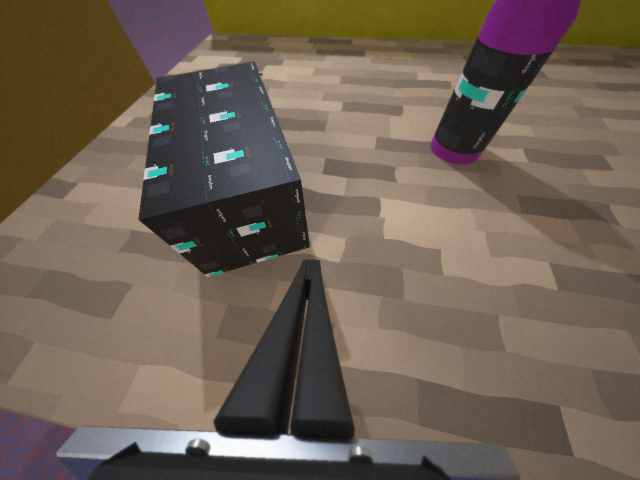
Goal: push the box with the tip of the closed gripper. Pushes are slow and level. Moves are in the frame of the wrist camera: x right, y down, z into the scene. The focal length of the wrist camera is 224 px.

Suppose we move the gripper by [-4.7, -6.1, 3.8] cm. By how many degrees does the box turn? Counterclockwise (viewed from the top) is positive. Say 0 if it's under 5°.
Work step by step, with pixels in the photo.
The push goes from [311, 268] to [253, 185].
In the photo, it goes mostly up.
The center of mass is at [232, 161]. Projected to the push's height, it's at [224, 141].
The push's line passes through the center of mass.
Pushing up, through the center of mass, slides it with almost no turn.
Answer: 0
